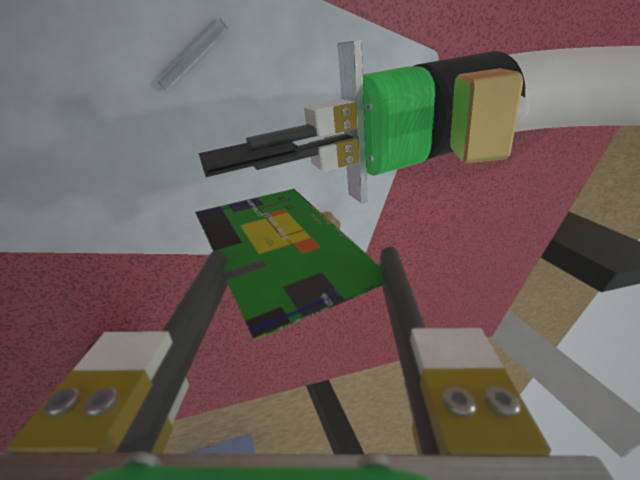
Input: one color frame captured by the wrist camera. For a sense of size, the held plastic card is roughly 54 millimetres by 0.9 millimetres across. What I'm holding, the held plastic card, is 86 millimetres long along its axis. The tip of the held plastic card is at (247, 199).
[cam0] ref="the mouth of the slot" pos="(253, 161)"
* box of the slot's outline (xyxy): [208, 150, 294, 173]
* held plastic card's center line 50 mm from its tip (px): (286, 249)
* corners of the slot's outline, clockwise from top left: (208, 170), (294, 150), (294, 152), (209, 173)
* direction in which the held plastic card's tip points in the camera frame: [-0.49, -0.51, 0.71]
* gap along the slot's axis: 32.7 mm
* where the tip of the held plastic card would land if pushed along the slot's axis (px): (237, 181)
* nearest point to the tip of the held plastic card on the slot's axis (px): (266, 177)
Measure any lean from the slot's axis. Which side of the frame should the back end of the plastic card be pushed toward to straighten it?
Left
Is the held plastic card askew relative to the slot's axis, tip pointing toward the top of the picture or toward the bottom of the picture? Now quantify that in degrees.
up, 5°
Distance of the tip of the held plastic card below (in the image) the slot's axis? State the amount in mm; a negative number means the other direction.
11.1
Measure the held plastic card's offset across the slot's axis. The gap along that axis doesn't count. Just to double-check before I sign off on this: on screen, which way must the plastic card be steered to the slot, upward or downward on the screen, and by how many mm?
Upward, 11.1 mm
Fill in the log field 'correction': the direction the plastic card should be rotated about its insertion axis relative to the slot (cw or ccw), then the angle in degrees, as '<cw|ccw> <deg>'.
ccw 5
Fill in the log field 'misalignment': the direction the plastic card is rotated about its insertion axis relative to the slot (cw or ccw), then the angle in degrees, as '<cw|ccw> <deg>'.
cw 5
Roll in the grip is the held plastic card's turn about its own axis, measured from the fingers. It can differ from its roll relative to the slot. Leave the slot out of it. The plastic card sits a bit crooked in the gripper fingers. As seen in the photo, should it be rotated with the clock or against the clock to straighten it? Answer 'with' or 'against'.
against
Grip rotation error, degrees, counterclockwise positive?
-3°
